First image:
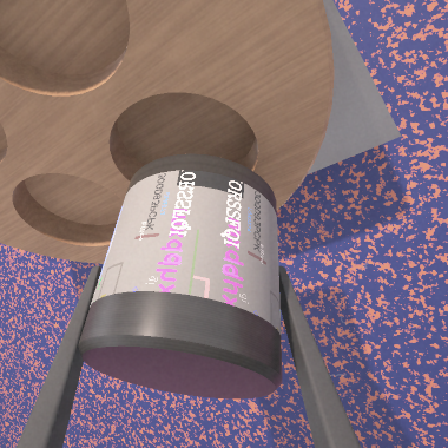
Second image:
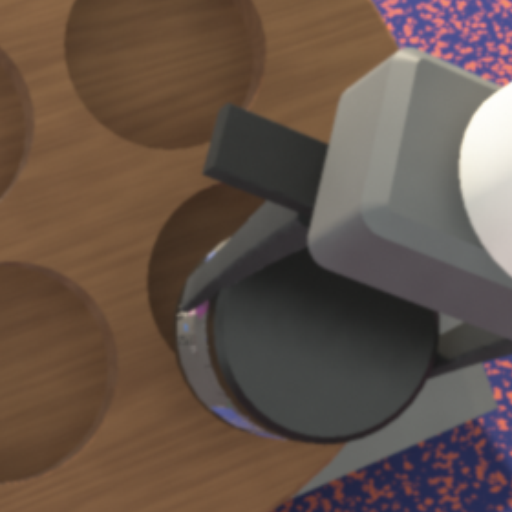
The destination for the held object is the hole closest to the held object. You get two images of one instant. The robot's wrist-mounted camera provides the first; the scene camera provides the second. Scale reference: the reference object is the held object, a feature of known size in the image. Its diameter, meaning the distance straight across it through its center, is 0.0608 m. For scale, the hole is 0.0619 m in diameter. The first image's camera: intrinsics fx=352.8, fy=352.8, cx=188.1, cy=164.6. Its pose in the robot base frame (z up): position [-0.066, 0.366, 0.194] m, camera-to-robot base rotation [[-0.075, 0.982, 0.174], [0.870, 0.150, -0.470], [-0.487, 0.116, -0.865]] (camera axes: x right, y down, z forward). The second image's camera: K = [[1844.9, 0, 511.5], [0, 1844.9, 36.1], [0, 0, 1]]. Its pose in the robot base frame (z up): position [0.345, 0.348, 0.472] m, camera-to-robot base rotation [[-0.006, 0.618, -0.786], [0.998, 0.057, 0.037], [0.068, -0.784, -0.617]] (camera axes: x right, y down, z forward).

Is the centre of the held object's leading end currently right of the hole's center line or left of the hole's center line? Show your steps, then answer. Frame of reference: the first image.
Leading end at (201, 201), hole at (183, 155)
Gap along the axis ≈ 13.5 mm
Pushed straight in, it lands at (202, 177)
Its miss has a component of 21.6 px right
Scale that way ≈ 2.33 px/mm
Offset = 21.6 / 2.33 = 9.3 mm
Answer: right
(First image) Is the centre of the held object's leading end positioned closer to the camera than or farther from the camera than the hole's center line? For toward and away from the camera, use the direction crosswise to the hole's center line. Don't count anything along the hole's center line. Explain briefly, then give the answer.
The first image: leading end at (201, 201), hole at (183, 155)
The second image: leading end at (275, 329), hole at (249, 281)
Let g be the gap along the axis, d the offset away from the first image's camera, and s the offset to the right in the first image
s ≈ 9.3 mm
In the first image it looks 18.0 mm out along the axis: 0.7 g + 0.72 d - 0.03 s = 18.0
In the second image it looks 4.2 mm out along the axis: 0.29 g - 0.56 d + 0.78 s = 4.2
Solving: g = 13.4 mm, d = 12.4 mm
Answer: farther
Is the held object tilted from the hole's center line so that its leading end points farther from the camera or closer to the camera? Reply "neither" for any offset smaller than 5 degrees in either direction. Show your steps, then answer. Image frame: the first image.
If it were straight, the held object would be seen about 51° from end-on
It's seen about 54° from end-on
Its back end leans 54 - 51 = 3° farther from the camera, so its leading end points closer to the camera
Answer: neither
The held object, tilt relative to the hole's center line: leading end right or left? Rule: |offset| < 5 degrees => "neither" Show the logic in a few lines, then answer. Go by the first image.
Leading end at (201, 201)
50 mm back along its center line: (183, 326)
If it were straight, that would be at (192, 325)
The difference has a component of 8.8 px left
At about 3.14 px/mm, that's 8.8 / 3.14 = 2.8 mm
Its back end leans asin(2.8 / 50) = 3° that way, so its leading end points right
Answer: neither
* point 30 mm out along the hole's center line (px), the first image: (175, 213)
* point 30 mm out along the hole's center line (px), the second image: (279, 273)
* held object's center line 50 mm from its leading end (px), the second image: (317, 326)
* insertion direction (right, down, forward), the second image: [-0.41, 0.19, 0.89]
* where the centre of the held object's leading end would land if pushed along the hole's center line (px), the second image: (261, 331)
